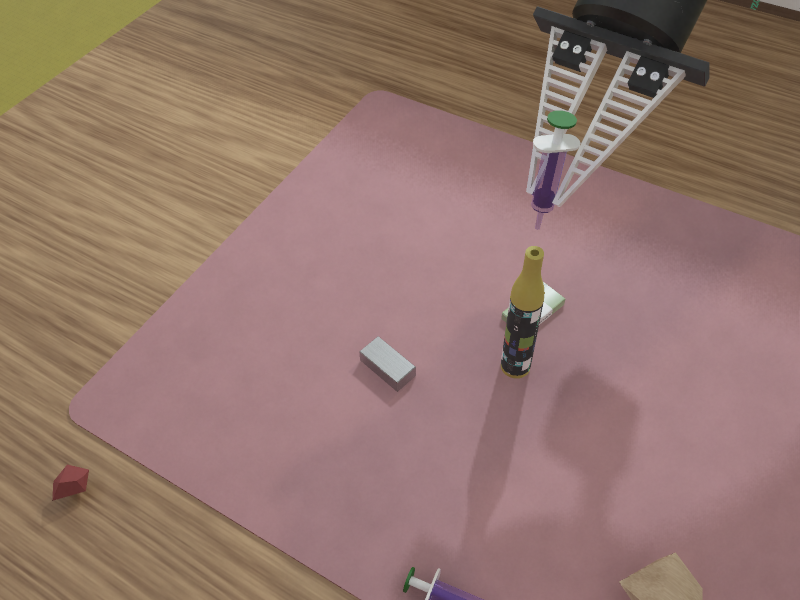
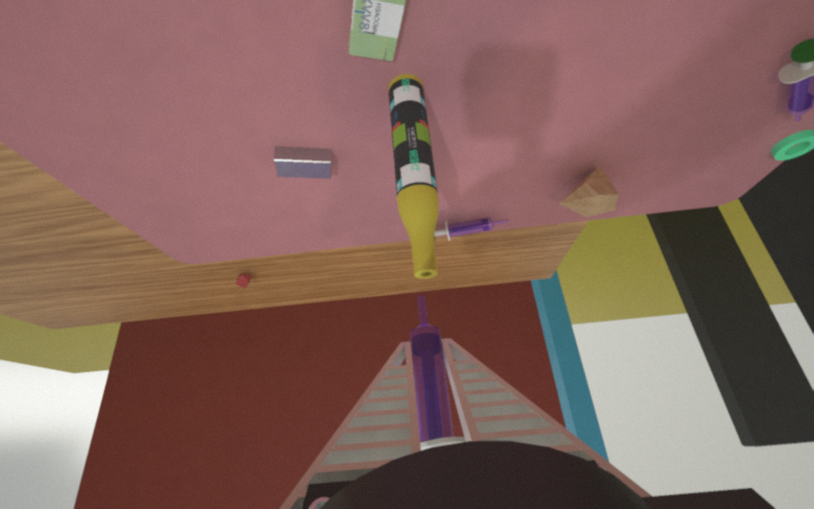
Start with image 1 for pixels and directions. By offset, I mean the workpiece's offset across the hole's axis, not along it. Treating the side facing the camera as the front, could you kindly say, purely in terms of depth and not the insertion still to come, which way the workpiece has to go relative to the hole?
Toward the front

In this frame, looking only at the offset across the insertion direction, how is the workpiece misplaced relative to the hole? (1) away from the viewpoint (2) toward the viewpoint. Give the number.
1

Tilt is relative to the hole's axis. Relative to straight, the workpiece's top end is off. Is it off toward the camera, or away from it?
away

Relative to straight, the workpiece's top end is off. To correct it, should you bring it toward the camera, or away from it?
toward

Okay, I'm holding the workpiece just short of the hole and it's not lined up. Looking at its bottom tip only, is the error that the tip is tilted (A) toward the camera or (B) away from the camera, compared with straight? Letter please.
A

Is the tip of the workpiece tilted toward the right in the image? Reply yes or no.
no

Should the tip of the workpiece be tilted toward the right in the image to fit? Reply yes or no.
yes

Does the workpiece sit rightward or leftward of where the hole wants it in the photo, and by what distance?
Leftward, 1 mm
